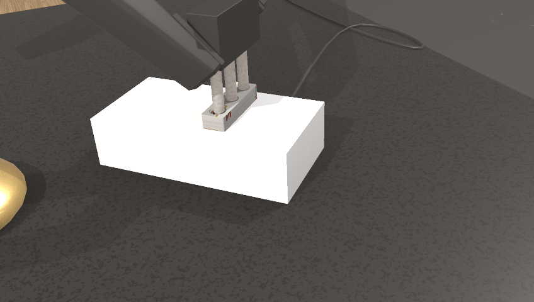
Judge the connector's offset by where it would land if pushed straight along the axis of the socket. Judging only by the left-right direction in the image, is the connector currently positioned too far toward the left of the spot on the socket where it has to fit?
No

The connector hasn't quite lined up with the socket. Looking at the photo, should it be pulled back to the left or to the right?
It should be pulled back to the left.
